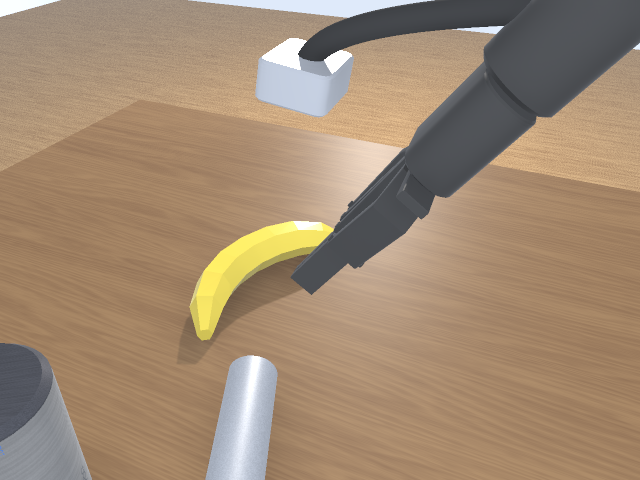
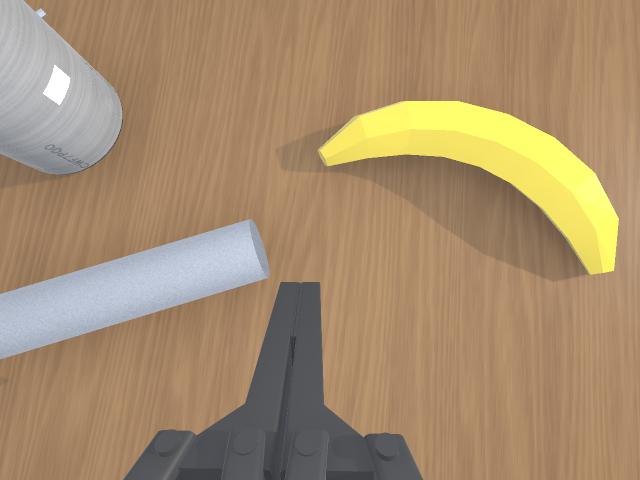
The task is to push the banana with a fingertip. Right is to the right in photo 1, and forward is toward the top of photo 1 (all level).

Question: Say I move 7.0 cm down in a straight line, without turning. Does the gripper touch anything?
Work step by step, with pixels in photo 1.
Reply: Path of the gripper's tip: [304, 280] to [306, 354]
Height above the table: 8.7 cm to 1.8 cm
Nothing is in the way.
Answer: No.
